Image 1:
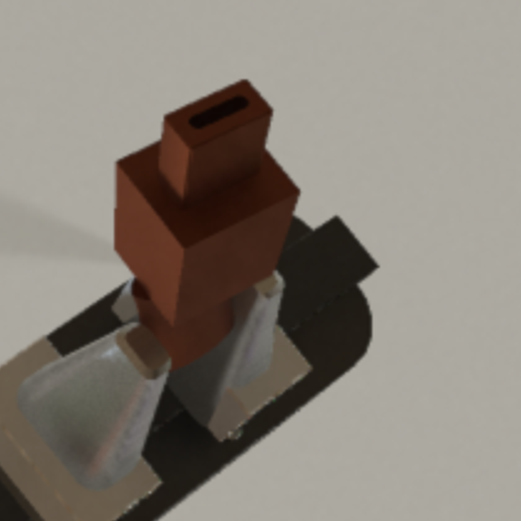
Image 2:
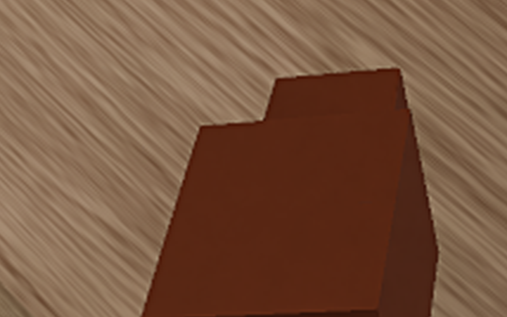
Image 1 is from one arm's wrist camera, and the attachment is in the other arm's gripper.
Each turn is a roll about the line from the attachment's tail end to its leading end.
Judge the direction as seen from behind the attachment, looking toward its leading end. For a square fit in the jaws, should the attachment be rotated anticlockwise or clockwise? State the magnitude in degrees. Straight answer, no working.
8.8° clockwise
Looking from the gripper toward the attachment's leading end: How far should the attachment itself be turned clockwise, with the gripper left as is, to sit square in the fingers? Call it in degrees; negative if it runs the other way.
8.8
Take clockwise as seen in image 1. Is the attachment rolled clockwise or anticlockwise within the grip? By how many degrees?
8.8° clockwise
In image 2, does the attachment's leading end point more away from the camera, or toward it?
away
